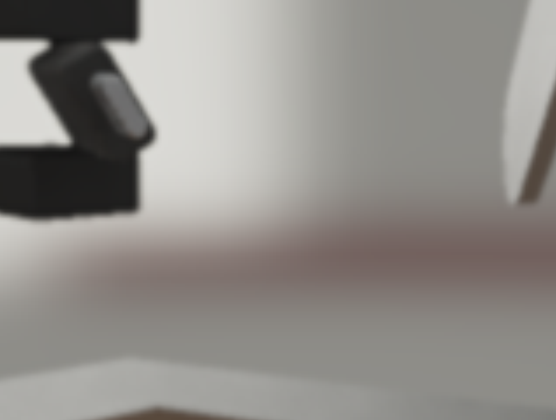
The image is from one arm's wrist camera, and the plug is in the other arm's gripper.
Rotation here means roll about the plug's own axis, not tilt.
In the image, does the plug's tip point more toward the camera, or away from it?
toward

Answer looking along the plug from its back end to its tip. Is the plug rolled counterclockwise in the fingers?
no
